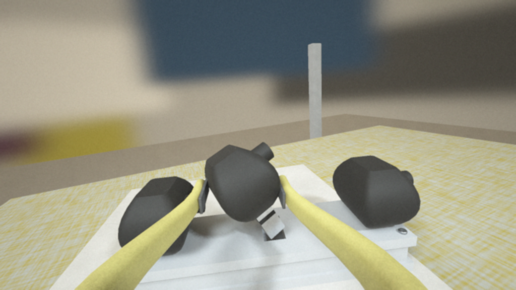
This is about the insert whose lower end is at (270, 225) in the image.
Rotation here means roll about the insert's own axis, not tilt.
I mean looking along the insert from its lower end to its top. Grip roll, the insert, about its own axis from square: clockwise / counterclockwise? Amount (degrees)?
19° clockwise
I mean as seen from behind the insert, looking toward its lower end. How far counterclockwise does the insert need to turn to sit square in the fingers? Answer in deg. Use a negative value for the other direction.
-19
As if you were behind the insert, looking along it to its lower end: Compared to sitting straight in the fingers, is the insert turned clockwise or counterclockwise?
counterclockwise
